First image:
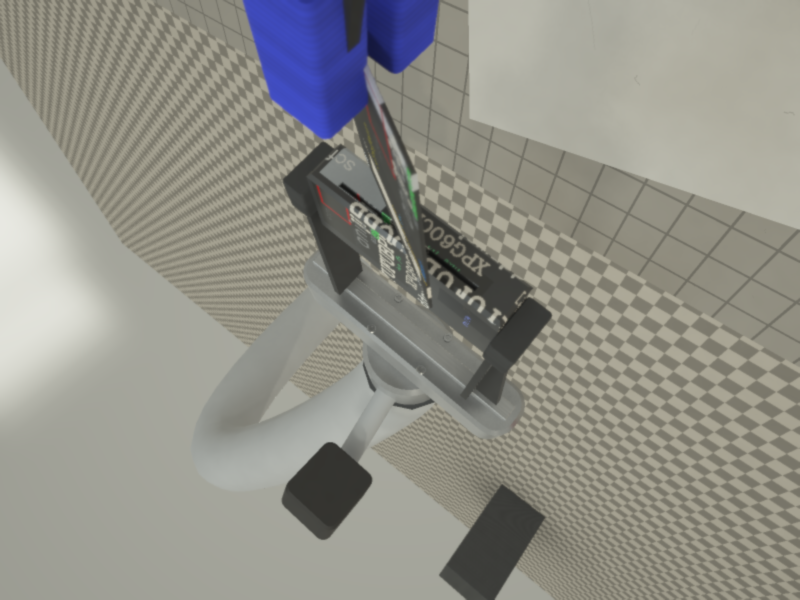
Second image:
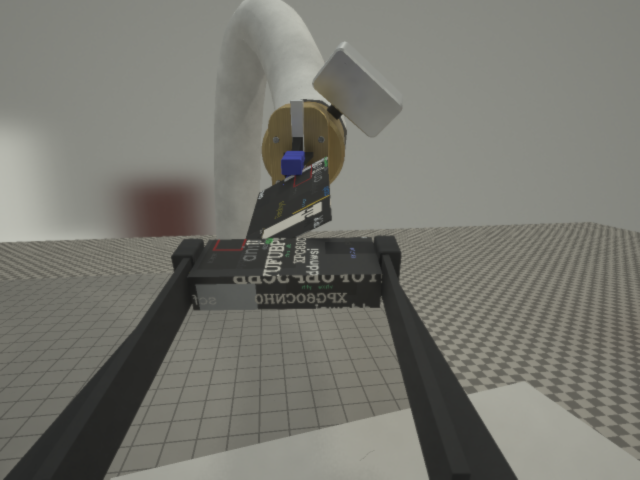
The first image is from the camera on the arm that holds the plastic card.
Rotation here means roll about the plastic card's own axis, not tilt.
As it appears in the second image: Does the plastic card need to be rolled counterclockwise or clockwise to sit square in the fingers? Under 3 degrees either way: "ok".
Clockwise
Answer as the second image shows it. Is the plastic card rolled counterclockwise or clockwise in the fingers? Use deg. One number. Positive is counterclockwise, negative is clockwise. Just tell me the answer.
28
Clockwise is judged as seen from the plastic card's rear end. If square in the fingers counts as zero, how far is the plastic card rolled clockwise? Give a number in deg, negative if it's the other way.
28
